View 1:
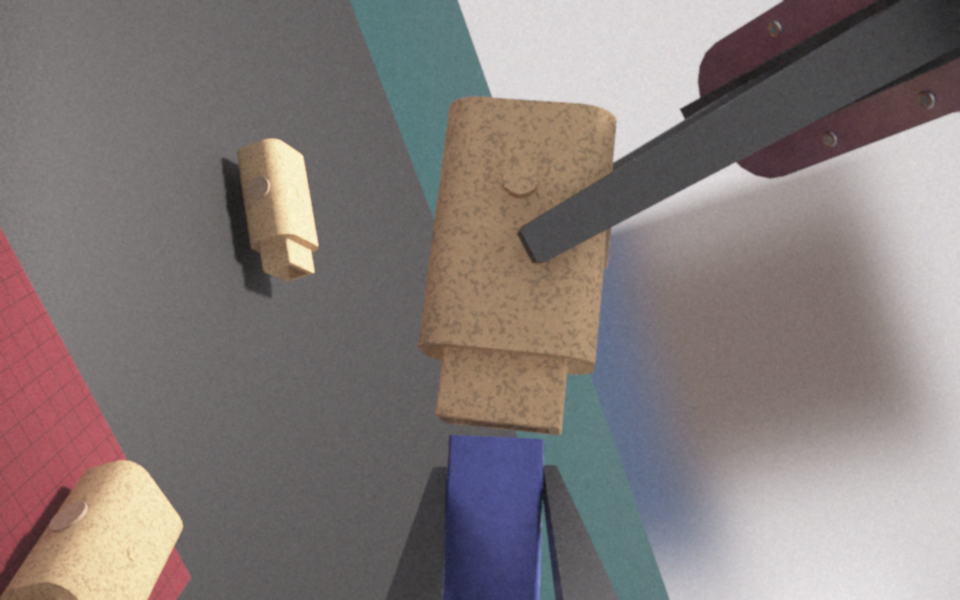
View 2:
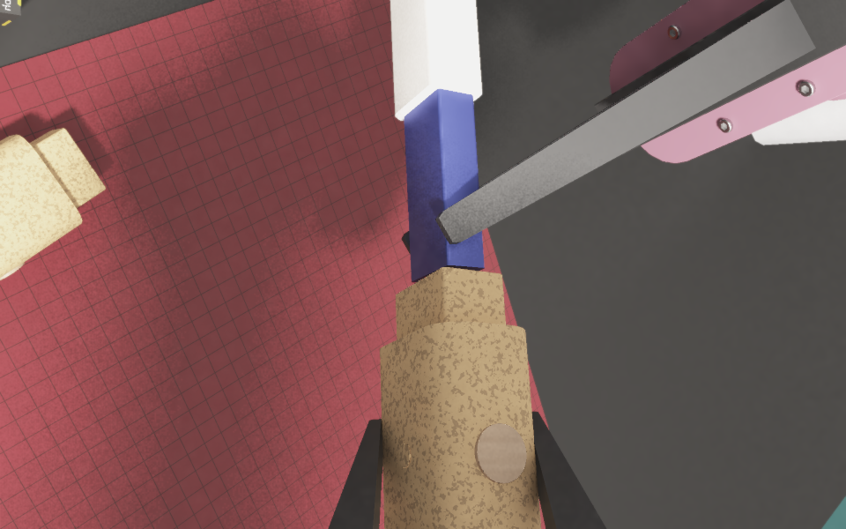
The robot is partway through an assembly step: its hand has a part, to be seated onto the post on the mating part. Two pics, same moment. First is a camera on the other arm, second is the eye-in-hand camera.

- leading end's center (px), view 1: (499, 426)
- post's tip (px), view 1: (497, 437)
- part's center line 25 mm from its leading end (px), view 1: (512, 312)
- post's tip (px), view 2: (447, 275)
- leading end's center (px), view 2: (447, 284)
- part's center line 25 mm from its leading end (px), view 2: (452, 383)
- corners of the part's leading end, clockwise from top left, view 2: (393, 295), (442, 266), (504, 273), (450, 301)
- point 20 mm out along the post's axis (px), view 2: (451, 354)
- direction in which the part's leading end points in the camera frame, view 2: [-0.04, -0.95, 0.31]
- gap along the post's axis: 2.5 mm
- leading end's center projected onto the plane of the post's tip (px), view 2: (446, 275)
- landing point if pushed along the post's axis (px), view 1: (499, 437)
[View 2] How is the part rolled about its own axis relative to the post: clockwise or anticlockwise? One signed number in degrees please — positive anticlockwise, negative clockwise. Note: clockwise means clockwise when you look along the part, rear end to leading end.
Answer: 0
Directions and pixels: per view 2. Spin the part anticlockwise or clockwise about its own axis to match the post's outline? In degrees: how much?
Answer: 0°
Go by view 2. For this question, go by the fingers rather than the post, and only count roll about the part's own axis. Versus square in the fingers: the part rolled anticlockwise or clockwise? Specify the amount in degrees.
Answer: 29° clockwise
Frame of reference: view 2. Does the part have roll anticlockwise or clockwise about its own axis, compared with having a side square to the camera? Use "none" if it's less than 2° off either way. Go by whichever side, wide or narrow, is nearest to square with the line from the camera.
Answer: clockwise
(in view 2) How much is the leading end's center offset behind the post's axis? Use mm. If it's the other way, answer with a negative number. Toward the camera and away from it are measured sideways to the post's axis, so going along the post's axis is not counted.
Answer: -0.5
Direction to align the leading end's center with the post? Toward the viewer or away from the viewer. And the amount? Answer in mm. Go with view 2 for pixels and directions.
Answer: 0.5 mm away
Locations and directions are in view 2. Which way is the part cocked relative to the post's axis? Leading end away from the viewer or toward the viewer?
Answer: away
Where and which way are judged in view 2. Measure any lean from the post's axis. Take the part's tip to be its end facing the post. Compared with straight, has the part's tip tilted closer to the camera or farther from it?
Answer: Farther from the camera.
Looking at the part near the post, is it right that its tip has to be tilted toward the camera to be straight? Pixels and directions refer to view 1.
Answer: No
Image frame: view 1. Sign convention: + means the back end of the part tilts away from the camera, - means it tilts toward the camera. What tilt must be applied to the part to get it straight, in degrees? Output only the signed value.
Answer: -2
